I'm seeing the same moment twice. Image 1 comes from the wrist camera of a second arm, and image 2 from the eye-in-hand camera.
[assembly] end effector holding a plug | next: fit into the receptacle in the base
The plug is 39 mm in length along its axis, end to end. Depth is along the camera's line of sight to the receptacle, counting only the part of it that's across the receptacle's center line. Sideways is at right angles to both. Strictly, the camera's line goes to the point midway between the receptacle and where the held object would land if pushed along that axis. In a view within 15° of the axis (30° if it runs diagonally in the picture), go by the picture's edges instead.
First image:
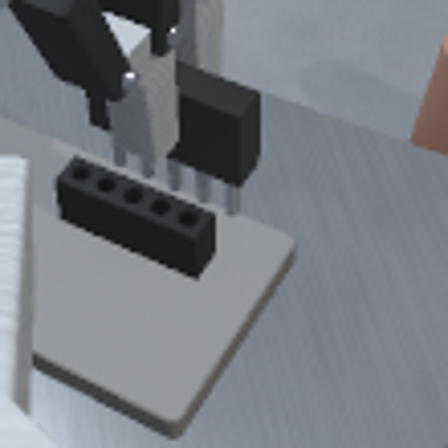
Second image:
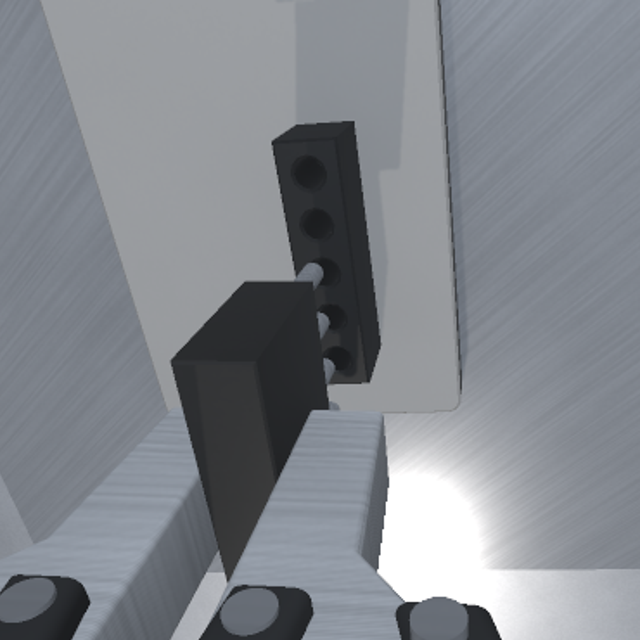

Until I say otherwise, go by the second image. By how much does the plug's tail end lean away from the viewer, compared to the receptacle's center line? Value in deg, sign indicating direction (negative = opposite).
1
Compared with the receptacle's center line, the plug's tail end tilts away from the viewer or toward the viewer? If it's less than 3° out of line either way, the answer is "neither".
neither
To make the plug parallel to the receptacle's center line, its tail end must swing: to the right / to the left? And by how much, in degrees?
Right, 2°
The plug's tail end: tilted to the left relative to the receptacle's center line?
Yes
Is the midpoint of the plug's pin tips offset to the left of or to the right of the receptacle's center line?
Right
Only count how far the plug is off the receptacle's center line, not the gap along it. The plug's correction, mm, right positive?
-6.9 mm
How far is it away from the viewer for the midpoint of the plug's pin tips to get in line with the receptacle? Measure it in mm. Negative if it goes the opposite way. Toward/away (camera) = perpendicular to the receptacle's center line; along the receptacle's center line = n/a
-10.3
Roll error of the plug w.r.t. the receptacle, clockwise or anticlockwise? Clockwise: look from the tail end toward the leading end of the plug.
Clockwise
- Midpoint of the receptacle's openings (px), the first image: (133, 195)
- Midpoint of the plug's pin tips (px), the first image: (175, 186)
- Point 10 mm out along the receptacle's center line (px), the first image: (131, 168)
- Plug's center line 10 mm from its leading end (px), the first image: (173, 159)
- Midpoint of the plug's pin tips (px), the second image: (325, 367)
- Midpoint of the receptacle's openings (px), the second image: (324, 273)
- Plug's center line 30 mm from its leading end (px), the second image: (270, 475)
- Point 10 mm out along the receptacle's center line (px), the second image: (311, 295)
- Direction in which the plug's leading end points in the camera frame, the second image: [0.10, -0.51, 0.85]
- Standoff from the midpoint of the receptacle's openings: 9.8 mm
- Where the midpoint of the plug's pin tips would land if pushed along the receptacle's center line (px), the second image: (336, 341)
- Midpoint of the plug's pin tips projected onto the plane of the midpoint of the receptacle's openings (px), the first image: (176, 212)
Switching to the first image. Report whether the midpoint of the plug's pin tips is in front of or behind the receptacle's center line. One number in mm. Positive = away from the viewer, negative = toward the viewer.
-6.5
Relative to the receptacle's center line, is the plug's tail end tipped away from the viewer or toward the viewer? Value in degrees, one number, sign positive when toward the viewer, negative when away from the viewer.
2
